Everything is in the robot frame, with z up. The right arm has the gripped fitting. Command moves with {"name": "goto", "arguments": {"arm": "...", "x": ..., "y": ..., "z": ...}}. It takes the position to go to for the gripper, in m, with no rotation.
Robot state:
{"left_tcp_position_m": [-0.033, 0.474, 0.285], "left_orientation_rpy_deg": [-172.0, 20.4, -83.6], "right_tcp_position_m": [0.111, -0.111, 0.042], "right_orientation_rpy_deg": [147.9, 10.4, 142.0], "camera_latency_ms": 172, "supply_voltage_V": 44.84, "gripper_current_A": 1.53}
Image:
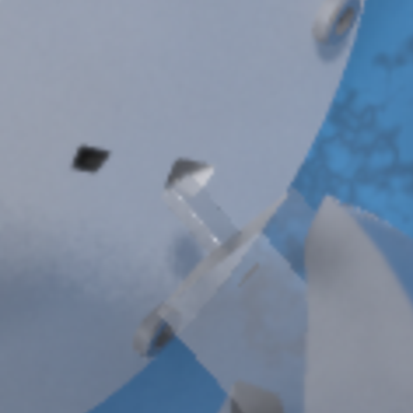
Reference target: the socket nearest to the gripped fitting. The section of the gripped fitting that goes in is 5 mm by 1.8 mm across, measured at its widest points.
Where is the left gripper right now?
[-0.033, 0.474, 0.285]
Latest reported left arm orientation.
[-172.0, 20.4, -83.6]
